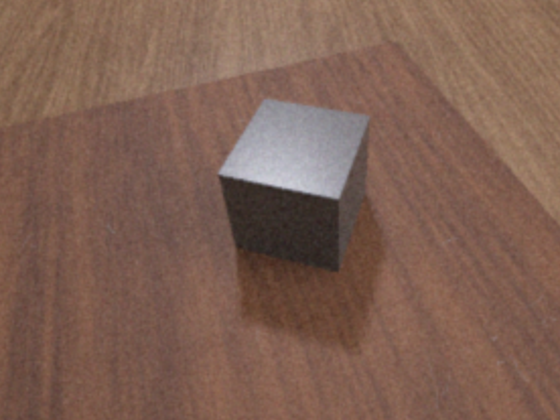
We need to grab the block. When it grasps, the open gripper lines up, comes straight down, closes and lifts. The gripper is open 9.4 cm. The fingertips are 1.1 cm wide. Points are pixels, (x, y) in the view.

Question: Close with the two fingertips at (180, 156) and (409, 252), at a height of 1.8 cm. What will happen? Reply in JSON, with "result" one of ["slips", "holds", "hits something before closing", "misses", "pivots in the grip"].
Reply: {"result": "holds"}
